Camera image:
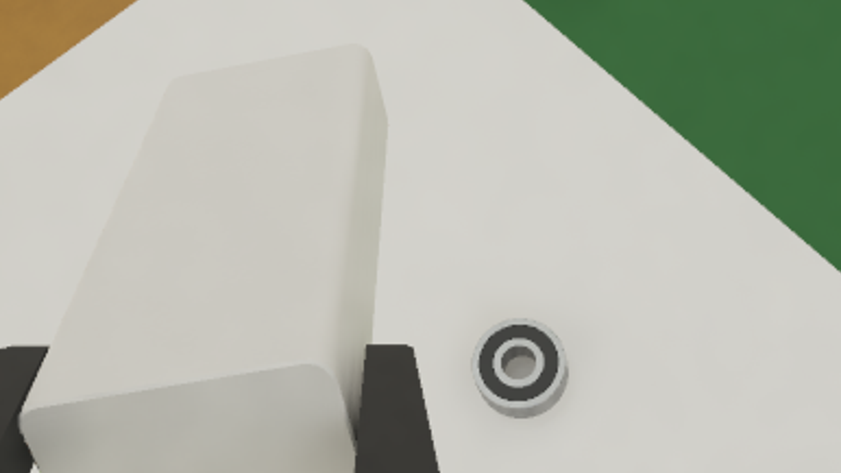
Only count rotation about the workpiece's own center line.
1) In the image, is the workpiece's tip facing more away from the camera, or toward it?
Away
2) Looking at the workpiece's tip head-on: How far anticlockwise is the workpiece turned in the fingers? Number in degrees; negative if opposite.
-11
